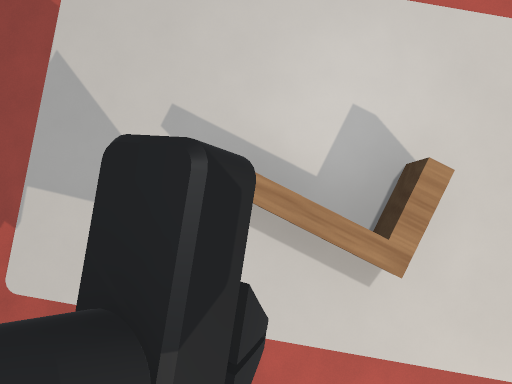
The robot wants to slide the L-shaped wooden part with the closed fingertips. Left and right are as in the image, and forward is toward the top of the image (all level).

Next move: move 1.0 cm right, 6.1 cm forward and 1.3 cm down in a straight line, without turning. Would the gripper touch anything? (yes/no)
no
